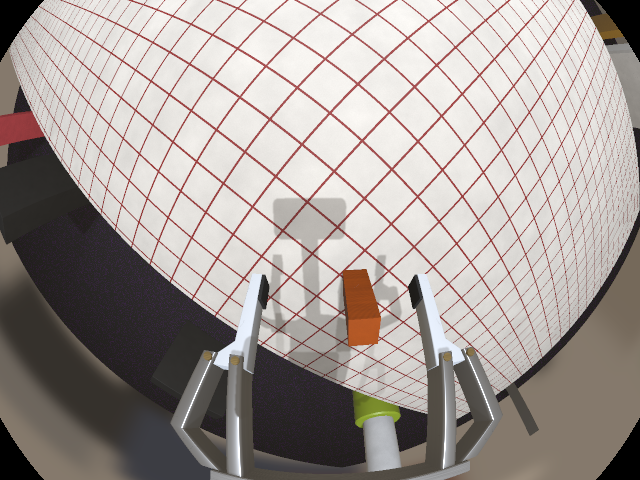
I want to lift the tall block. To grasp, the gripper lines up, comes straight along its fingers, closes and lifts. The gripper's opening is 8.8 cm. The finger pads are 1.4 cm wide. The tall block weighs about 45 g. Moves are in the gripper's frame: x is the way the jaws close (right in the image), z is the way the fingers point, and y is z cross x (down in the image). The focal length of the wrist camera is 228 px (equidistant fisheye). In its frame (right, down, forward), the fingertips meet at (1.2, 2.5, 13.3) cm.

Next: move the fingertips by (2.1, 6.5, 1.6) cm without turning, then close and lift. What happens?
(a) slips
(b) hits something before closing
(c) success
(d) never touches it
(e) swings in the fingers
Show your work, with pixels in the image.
Open fingertips: (309, 305) and (407, 303)
Their height above the table: 3.8 cm
Way in: clear.
The fingers overlap it by 3.7 cm from their tips.
Width at the pads: 2.4 cm
Once gripped, the pads press on it head-on.
Weight: about 45 g
Center of mass: (358, 304)
The pads can hold that.
Answer: c

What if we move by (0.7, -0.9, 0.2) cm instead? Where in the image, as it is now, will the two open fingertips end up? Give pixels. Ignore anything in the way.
(277, 270) and (425, 270)

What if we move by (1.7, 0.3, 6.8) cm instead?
(303, 210) and (409, 212)

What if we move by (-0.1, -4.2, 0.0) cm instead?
(249, 231) and (434, 233)

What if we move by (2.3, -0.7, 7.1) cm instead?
(310, 198) and (417, 201)

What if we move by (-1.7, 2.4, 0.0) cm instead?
(251, 297) and (377, 299)

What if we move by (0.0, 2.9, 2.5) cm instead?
(279, 272) and (393, 272)

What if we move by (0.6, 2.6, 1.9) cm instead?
(285, 278) and (402, 277)

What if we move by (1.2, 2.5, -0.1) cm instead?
(292, 300) and (415, 299)
